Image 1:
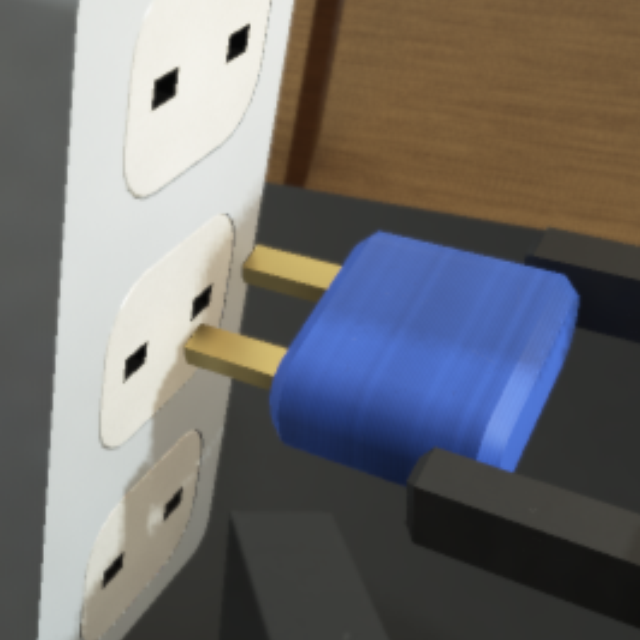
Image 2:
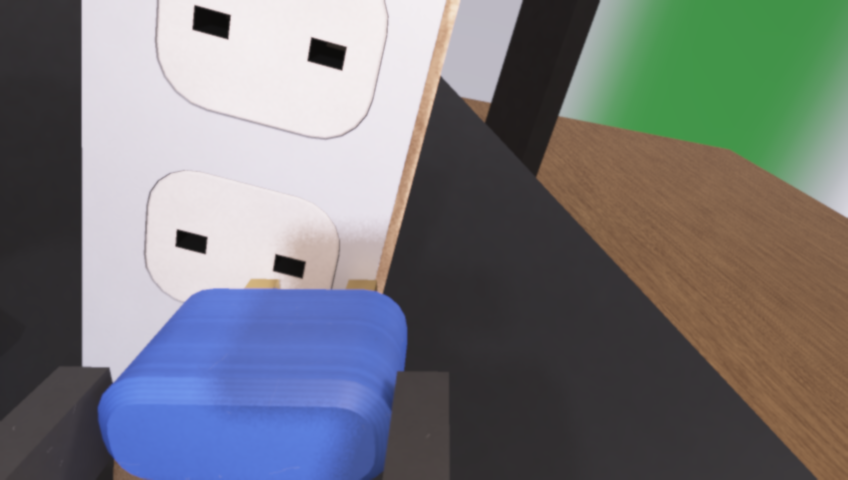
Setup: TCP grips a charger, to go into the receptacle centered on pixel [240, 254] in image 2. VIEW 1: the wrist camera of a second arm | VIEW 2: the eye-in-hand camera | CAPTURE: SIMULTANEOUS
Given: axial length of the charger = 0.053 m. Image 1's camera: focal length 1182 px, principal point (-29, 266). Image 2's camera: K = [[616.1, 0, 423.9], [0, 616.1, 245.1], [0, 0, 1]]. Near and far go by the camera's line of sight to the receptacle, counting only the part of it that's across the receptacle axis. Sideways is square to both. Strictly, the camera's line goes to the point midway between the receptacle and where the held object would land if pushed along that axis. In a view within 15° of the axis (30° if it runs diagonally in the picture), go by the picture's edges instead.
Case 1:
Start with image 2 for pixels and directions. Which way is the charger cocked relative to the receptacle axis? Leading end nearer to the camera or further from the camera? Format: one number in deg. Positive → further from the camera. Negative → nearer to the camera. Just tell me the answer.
5
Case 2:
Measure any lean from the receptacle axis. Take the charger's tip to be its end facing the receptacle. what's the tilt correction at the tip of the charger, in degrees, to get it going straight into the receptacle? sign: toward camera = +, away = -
+5°
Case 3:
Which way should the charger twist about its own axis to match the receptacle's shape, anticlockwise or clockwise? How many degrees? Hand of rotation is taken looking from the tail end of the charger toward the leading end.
clockwise, 15 degrees
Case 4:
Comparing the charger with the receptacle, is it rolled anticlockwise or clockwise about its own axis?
anticlockwise
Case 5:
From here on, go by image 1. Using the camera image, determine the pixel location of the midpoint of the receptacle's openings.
(169, 330)
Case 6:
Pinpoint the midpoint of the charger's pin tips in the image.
(220, 301)
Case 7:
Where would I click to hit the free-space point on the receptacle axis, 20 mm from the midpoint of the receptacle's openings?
(280, 376)
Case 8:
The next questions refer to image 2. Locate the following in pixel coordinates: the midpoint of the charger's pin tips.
(314, 286)
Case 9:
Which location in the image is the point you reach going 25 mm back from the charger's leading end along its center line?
(288, 343)
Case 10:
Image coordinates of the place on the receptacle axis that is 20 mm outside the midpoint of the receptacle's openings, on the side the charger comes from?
(206, 302)
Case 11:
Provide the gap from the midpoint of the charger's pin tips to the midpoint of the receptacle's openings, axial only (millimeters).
0.7 mm
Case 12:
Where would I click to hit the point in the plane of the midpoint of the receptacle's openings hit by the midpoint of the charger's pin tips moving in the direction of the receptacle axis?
(315, 284)
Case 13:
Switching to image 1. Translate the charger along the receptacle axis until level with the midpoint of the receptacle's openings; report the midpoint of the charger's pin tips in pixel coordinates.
(217, 300)
